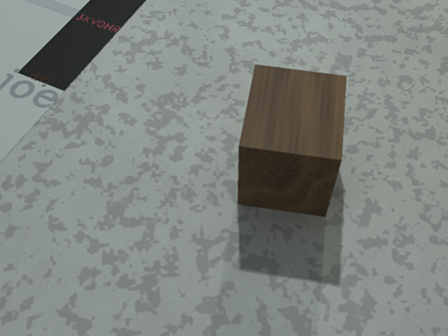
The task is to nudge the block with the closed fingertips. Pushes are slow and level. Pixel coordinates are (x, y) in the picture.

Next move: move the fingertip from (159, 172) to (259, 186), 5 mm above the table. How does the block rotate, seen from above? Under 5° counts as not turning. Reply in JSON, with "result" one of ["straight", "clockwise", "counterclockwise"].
{"result": "counterclockwise"}
